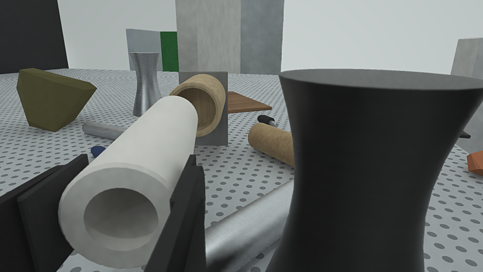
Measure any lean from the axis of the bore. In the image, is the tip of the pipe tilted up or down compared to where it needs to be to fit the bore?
down
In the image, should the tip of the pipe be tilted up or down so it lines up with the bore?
up
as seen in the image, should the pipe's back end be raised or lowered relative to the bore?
it should be lowered.
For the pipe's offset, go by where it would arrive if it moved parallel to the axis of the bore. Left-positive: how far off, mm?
7 mm
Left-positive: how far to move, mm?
-7 mm
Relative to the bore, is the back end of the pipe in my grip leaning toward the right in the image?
Yes
